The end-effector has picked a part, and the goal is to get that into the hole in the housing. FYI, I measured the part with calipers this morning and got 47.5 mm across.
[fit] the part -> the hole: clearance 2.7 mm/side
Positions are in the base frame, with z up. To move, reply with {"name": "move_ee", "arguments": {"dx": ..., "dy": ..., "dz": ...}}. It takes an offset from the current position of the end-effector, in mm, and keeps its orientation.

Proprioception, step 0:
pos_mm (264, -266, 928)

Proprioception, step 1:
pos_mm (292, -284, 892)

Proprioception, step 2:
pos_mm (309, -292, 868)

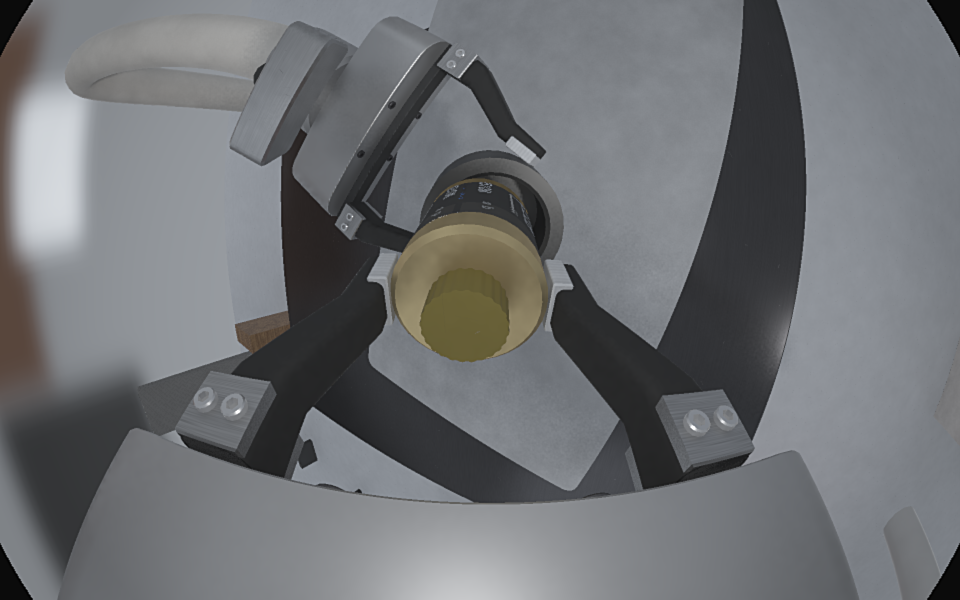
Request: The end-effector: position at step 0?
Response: (264, -266, 928)
